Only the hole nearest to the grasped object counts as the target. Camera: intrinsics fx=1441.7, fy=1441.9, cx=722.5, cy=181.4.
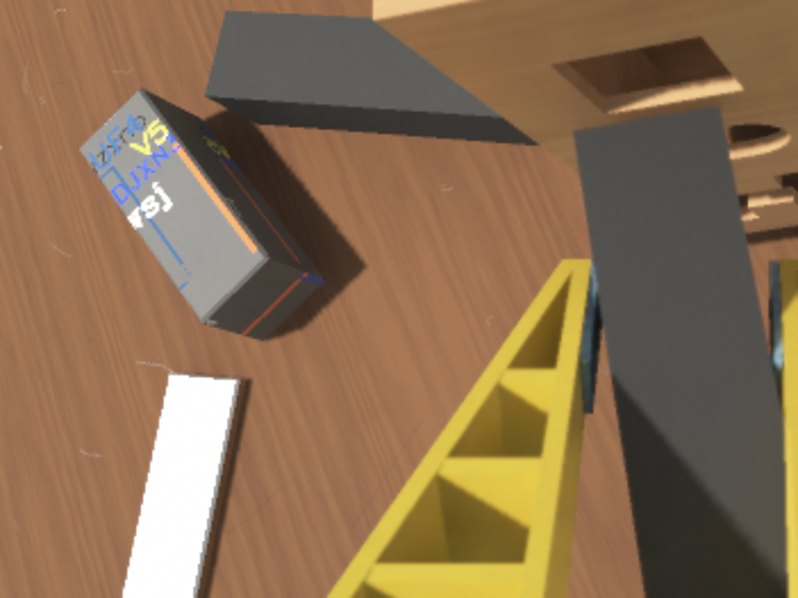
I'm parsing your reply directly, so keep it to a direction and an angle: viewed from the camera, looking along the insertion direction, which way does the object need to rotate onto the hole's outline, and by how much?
counterclockwise 16°
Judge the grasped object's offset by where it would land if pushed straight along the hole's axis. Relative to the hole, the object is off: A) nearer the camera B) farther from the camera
B
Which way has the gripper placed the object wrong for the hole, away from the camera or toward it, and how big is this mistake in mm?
Away from the camera, 6.3 mm.
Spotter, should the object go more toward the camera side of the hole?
Yes
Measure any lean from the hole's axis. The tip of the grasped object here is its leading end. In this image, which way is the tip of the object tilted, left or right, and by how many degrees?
Left, 6 degrees
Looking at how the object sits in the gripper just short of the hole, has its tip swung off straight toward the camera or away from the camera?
Its tip has swung 6° away from the camera.
